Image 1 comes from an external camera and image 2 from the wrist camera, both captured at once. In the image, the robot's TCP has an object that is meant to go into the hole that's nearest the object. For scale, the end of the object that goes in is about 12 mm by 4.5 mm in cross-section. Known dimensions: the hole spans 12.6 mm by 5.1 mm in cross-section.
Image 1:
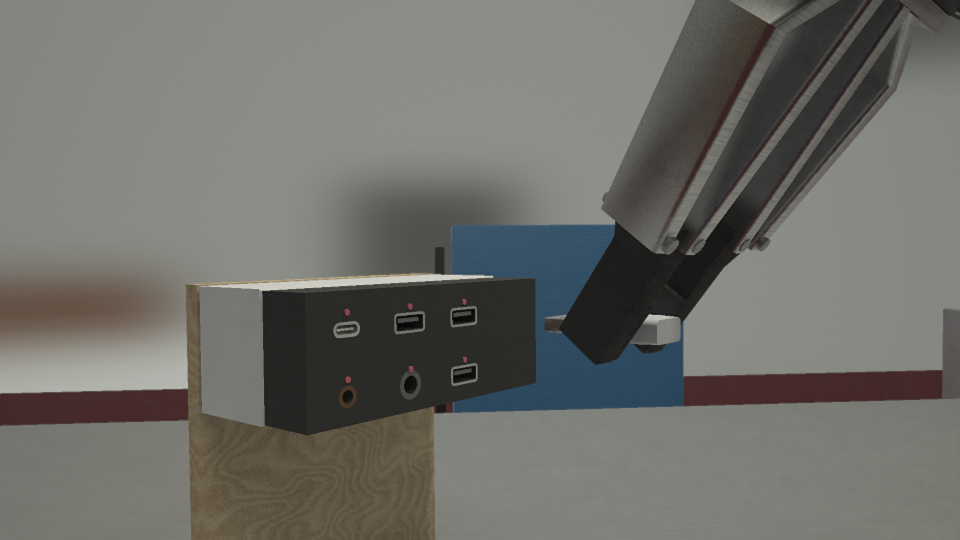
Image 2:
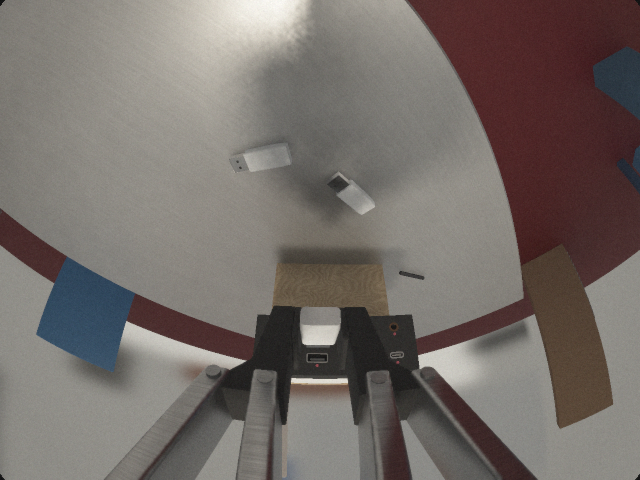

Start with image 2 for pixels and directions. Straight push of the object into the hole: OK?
Yes. It's lined up and straight, so push it straight in.
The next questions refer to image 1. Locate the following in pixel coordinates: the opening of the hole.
(463, 316)
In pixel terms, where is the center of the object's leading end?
(554, 323)
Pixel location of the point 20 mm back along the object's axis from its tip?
(607, 326)
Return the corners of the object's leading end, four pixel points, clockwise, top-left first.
(543, 317), (565, 314), (565, 328), (543, 331)
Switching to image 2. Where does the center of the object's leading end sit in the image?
(318, 343)
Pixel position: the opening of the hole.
(317, 357)
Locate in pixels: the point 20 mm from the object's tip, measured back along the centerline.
(319, 332)
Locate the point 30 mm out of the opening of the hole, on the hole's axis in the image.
(317, 347)
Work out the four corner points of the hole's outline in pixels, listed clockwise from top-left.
(307, 354), (326, 354), (326, 361), (307, 361)
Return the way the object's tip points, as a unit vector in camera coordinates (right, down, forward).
[-0.03, 0.62, 0.79]
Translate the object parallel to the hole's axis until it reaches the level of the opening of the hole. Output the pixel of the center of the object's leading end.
(317, 357)
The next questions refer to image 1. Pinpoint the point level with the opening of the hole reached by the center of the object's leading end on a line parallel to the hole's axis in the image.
(464, 316)
